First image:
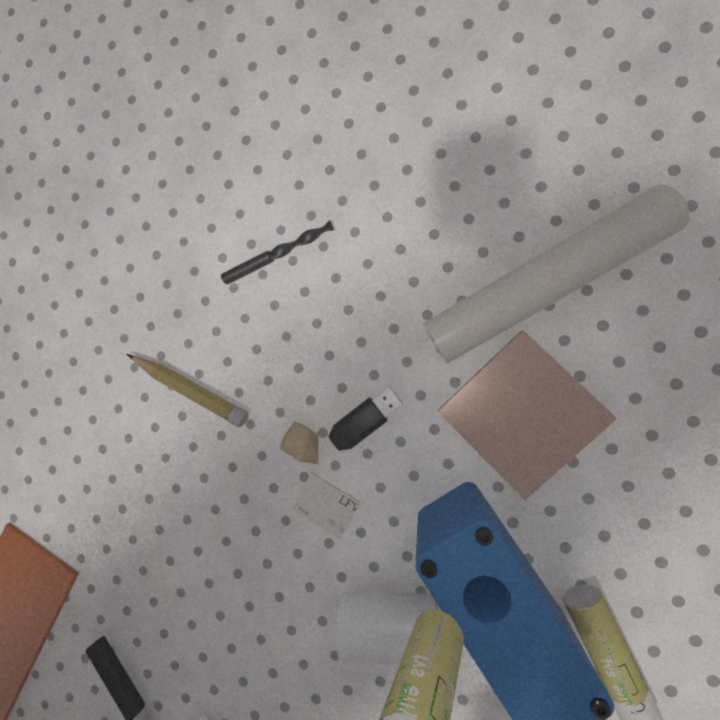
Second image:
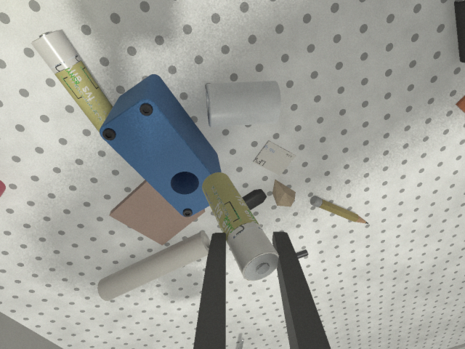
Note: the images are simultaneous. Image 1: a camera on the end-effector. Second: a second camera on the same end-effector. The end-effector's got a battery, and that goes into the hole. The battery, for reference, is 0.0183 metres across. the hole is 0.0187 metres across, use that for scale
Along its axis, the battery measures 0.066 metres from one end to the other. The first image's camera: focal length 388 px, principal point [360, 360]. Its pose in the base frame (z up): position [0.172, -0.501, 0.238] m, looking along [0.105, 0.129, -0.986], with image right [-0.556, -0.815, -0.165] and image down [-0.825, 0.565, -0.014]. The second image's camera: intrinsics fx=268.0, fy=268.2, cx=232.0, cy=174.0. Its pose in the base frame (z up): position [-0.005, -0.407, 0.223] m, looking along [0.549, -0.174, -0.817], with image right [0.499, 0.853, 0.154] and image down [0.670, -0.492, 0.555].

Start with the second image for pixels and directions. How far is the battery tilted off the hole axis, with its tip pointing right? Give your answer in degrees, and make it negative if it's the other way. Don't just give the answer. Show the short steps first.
Tip at [216, 184]
50 mm back along its center line: [248, 242]
If it were straight, that would be at [227, 246]
The difference has a component of 21.7 px right
At about 2.09 px/mm, that's 21.7 / 2.09 = 10.4 mm
Its rear end leans asin(10.4 / 50) = 12° that way, so its tip points left
=> -12
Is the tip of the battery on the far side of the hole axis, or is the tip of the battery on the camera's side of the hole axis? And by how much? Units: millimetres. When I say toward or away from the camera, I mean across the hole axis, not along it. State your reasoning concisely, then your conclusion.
The second image: tip at [216, 184], hole at [184, 183]
The first image: tip at [438, 634], hole at [486, 599]
Let g be the gap along the axis, d the offset away from the second image's camera, and s the offset to the right in the second image
s ≈ 19.8 mm
In the second image it looks 1.1 mm out along the axis: 0.58 g + 0.81 d - 0.08 s = 1.1
In the first image it looks 8.4 mm out along the axis: 0.51 g - 0.85 d - 0.15 s = 8.4
Solving: g = 12.7 mm, d = -5.8 mm
=> Camera's side, 5.8 mm
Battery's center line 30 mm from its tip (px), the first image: [420, 699]
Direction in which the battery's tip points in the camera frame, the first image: [0.37, 0.00, 0.93]
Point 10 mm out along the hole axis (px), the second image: [185, 192]
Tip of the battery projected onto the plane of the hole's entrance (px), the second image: [214, 173]
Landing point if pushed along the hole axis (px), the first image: [437, 612]
